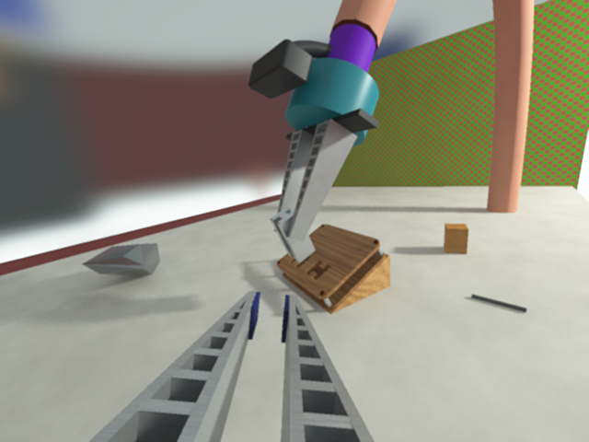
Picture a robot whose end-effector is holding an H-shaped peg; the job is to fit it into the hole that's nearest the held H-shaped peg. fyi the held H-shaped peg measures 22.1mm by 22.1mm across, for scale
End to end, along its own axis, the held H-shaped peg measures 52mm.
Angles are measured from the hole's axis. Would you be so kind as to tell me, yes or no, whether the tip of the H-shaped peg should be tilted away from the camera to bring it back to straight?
No
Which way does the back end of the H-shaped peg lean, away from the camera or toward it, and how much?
Toward the camera, 4 degrees.
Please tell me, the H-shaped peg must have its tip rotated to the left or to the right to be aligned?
To the right.
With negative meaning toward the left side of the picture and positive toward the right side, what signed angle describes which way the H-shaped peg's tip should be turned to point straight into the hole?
+4°
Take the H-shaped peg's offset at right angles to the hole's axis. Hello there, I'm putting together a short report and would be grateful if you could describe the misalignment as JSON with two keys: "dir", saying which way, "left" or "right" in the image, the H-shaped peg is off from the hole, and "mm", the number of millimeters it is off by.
{"dir": "left", "mm": 5.7}
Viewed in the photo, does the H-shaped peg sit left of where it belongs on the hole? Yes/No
Yes
